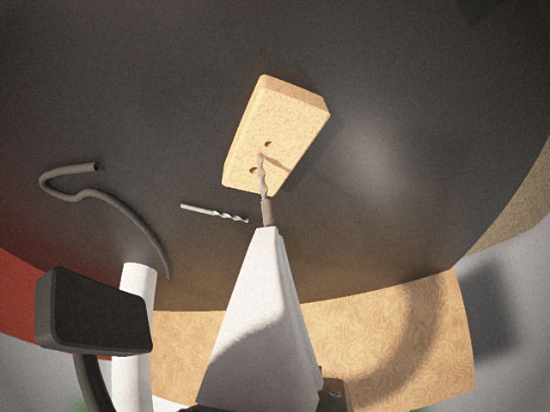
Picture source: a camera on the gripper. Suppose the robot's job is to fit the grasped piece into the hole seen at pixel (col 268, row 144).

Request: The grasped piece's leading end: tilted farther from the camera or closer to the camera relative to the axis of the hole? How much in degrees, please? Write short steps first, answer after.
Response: Leading end at (259, 155)
30 mm back along its center line: (265, 198)
If it were straight, that would be at (259, 204)
The difference has a component of 4.9 px closer to the camera
At about 1.41 px/mm, that's 4.9 / 1.41 = 3.5 mm
Its tail end leans asin(3.5 / 30) = 7° that way, so its leading end points farther from the camera
So: Farther, 7°
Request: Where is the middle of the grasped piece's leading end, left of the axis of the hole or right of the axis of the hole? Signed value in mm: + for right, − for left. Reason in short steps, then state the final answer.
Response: Leading end at (259, 155), hole at (268, 144)
Gap along the axis ≈ 1.6 mm
Pushed straight in, it lands at (259, 152)
Its miss has a component of 9.7 px left
Scale that way ≈ 2.02 px/mm
Offset = 9.7 / 2.02 = 4.8 mm
So: -4.8
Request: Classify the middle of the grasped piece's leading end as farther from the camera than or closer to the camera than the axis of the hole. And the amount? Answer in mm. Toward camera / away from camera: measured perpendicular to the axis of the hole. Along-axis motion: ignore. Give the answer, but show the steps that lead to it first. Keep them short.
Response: Leading end at (259, 155), hole at (268, 144)
Gap along the axis ≈ 1.6 mm
Pushed straight in, it lands at (259, 152)
Its miss has a component of 8.3 px farther from the camera
Scale that way ≈ 1.5 px/mm
Offset = 8.3 / 1.5 = 5.5 mm
So: Farther, 5.5 mm
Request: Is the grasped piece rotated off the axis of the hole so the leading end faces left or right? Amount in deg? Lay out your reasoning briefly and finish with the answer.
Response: Leading end at (259, 155)
30 mm back along its center line: (265, 198)
If it were straight, that would be at (259, 204)
The difference has a component of 6.1 px right
At about 2.42 px/mm, that's 6.1 / 2.42 = 2.5 mm
Its tail end leans asin(2.5 / 30) = 5° that way, so its leading end points left
So: Left, 5°
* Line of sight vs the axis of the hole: 40°
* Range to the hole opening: 11.5 cm
